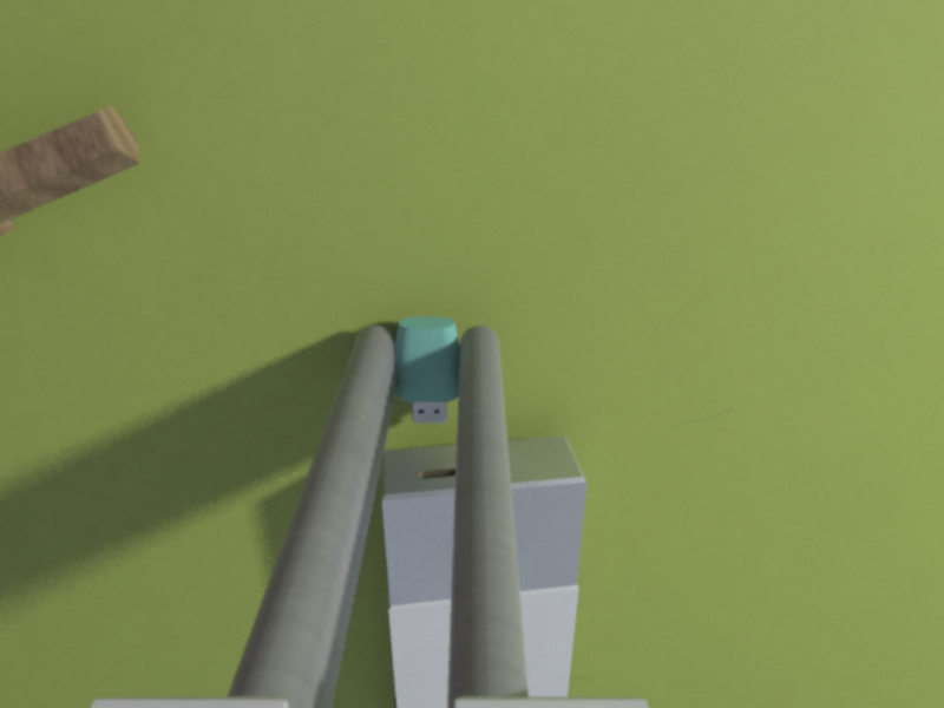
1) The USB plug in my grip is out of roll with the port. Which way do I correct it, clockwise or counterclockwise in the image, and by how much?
Counterclockwise, by 8°.
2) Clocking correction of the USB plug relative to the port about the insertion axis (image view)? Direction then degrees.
CCW 8 deg
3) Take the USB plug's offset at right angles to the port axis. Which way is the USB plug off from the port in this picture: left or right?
left
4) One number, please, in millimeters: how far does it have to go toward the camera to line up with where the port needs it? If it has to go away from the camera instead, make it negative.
+9 mm
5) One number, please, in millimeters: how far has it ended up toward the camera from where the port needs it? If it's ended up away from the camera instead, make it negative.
-9 mm
